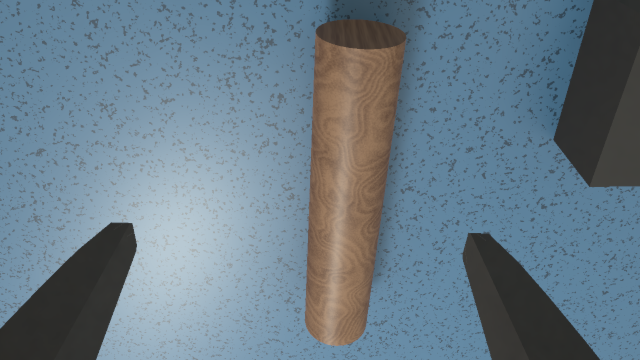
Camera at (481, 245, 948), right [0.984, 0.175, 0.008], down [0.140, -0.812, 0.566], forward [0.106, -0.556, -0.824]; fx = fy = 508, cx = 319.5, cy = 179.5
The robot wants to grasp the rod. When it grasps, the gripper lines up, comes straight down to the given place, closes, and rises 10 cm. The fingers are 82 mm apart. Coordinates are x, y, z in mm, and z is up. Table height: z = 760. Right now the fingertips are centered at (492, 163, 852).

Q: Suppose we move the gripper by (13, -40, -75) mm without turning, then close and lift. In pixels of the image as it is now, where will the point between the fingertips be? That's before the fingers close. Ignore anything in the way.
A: (322, 195)

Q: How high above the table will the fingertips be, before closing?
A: 18 mm

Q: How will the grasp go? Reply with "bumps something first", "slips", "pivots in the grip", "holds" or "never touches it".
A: holds

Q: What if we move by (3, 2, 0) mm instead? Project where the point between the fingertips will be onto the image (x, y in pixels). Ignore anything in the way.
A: (315, 235)

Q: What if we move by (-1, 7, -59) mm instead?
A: (306, 106)
